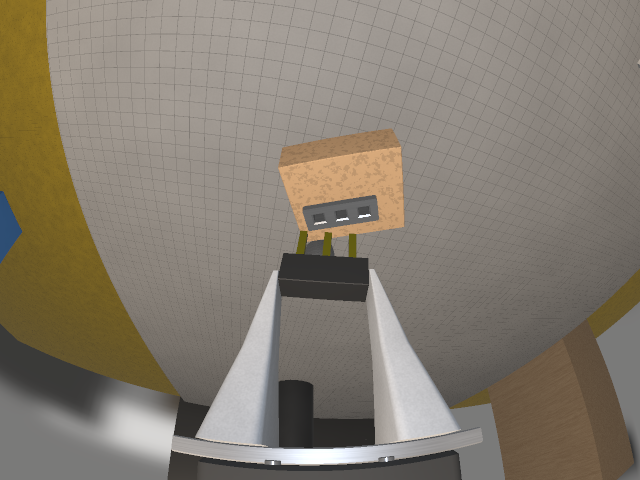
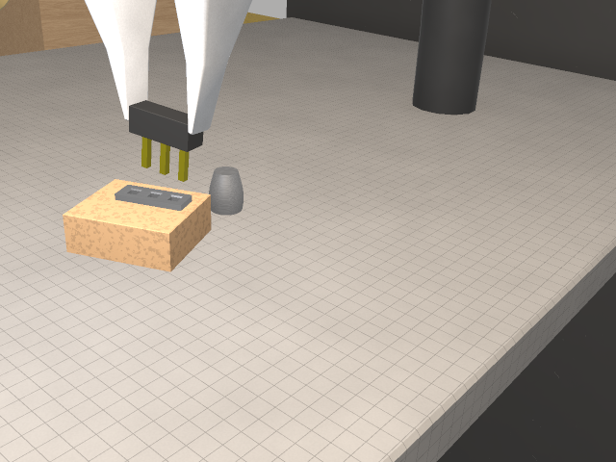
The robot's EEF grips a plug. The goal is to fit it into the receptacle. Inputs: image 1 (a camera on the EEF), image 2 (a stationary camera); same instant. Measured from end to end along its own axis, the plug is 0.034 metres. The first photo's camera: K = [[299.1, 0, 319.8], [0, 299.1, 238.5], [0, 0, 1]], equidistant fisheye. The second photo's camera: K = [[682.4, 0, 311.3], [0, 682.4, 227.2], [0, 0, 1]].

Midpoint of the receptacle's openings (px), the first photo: (341, 215)
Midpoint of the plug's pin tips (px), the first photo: (328, 234)
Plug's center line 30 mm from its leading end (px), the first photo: (323, 283)
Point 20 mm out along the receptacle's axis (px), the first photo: (343, 242)
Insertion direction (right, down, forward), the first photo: [0.00, -0.70, 0.71]
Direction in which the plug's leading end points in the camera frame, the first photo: [0.08, -0.70, 0.71]
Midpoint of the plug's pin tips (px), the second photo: (164, 173)
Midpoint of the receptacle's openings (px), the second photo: (153, 194)
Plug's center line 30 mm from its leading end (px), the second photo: (166, 119)
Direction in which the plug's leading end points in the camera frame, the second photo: [-0.13, 0.87, 0.47]
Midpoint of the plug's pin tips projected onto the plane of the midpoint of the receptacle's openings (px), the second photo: (165, 197)
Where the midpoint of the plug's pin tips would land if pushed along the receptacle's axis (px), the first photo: (327, 216)

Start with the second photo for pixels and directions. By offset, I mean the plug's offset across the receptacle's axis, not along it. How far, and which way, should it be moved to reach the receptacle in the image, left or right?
6.2 mm left

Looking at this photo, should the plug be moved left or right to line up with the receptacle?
It should be moved left.

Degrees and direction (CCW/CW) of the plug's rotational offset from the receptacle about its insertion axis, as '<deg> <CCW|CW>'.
12 CW

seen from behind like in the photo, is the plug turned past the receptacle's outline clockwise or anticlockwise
clockwise

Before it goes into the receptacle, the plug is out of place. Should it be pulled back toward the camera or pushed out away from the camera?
Pushed out

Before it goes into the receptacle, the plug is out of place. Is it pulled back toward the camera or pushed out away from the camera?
Pulled back
